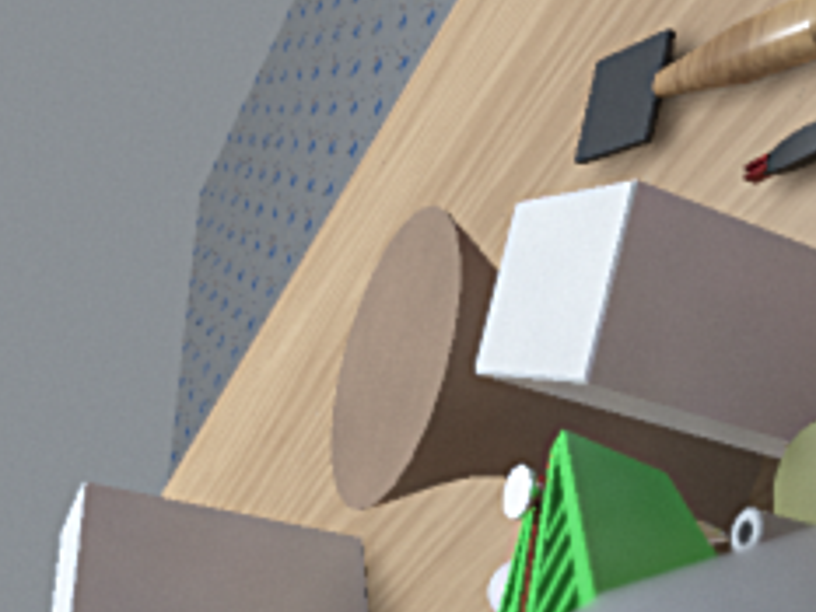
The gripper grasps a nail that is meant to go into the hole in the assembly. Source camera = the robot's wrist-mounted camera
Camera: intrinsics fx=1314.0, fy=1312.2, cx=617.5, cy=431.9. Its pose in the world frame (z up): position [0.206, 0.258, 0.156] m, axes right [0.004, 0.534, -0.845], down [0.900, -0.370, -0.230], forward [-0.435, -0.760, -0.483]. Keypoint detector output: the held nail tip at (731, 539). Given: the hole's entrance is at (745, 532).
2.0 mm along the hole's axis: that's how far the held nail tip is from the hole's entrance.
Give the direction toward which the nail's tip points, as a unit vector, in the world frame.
[-0.02, -0.02, -1.00]

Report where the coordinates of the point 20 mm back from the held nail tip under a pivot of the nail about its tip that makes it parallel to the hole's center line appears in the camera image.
(595, 507)

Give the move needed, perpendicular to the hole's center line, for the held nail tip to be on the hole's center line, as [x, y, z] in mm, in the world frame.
[-1.2, 0.3, 0.0]

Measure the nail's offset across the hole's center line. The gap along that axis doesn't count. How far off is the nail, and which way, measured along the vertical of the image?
1 mm toward the bottom

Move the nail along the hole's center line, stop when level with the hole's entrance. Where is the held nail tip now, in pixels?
(744, 542)

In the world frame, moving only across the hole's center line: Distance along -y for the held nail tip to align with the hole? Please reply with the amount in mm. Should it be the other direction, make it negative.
0

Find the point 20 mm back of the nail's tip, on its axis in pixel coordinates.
(597, 509)

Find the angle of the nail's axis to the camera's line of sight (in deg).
54

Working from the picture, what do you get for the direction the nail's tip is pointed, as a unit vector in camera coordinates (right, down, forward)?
[0.83, 0.22, 0.51]

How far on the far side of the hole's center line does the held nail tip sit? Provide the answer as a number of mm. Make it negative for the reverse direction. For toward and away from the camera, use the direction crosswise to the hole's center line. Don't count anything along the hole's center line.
0

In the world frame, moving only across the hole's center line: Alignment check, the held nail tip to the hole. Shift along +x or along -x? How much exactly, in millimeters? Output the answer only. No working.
1 mm -x
